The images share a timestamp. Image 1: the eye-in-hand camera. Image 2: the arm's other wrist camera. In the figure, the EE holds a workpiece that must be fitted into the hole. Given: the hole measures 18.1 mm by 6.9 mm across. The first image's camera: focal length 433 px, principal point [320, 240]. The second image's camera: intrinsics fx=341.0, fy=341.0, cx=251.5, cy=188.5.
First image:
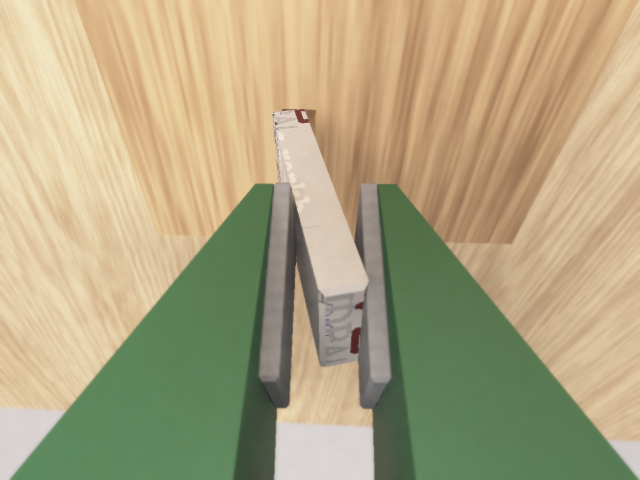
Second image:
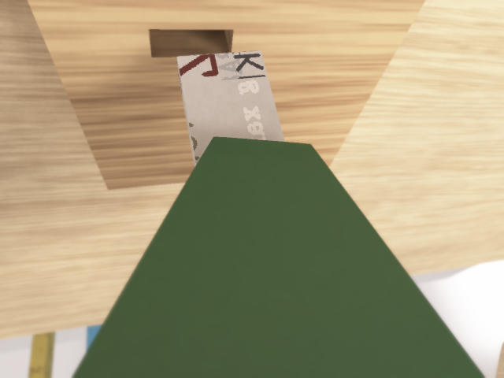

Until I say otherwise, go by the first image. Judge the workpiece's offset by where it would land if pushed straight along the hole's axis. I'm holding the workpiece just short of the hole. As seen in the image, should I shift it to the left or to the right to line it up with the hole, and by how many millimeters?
To the right, 1.8 mm
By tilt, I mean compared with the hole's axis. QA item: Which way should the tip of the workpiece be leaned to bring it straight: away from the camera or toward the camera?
The tip should be leaned 4° toward the camera.
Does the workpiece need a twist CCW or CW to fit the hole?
It needs a 2° twist CW.
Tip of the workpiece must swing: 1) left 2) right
2
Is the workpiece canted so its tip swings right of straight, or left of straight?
Left
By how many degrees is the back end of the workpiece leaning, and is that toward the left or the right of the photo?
12°, toward the right.
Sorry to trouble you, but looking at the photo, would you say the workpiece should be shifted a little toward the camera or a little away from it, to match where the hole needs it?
away
